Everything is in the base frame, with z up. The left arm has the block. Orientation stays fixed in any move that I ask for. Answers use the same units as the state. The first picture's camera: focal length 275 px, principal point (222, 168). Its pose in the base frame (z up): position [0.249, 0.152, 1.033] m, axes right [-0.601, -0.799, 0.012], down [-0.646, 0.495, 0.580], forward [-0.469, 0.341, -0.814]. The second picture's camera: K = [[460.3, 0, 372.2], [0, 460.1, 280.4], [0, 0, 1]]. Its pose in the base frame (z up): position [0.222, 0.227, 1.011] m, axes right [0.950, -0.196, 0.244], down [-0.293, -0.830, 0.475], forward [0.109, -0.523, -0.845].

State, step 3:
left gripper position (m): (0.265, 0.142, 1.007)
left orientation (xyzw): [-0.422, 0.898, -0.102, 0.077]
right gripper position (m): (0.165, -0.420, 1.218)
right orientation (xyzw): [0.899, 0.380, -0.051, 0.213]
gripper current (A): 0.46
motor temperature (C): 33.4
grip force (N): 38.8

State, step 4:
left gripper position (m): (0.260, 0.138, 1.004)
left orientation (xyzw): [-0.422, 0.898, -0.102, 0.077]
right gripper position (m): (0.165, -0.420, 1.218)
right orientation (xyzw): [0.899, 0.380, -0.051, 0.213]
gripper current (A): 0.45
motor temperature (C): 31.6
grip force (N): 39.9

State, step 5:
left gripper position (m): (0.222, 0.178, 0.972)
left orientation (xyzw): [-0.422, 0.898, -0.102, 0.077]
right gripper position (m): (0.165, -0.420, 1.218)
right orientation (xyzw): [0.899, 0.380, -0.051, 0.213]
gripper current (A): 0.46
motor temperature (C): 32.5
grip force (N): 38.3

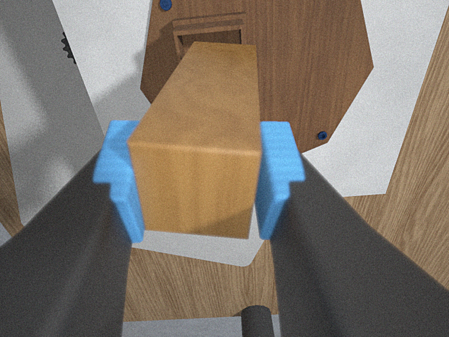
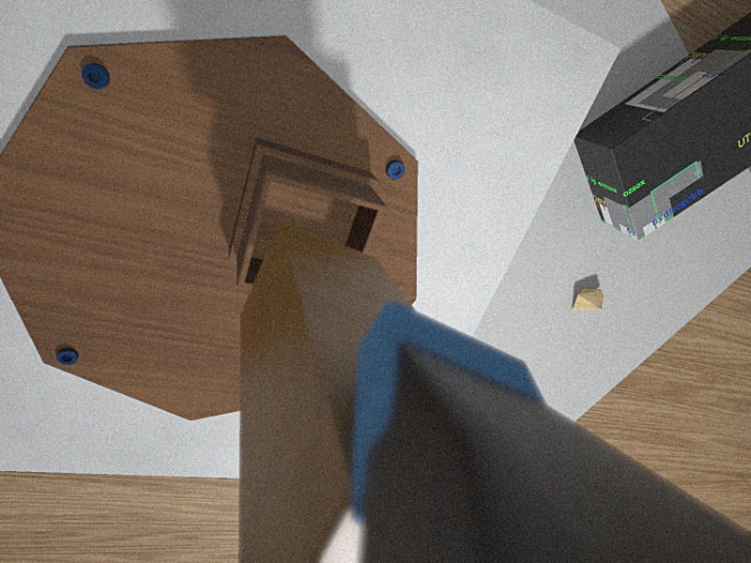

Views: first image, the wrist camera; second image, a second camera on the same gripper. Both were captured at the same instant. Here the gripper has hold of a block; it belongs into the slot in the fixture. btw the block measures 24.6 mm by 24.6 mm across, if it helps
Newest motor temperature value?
32.5 C
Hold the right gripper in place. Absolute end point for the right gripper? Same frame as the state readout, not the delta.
(0.165, -0.420, 1.218)
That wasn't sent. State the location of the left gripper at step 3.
(0.265, 0.142, 1.007)
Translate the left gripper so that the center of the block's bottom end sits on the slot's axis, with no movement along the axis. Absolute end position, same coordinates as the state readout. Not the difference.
(0.225, 0.182, 0.972)
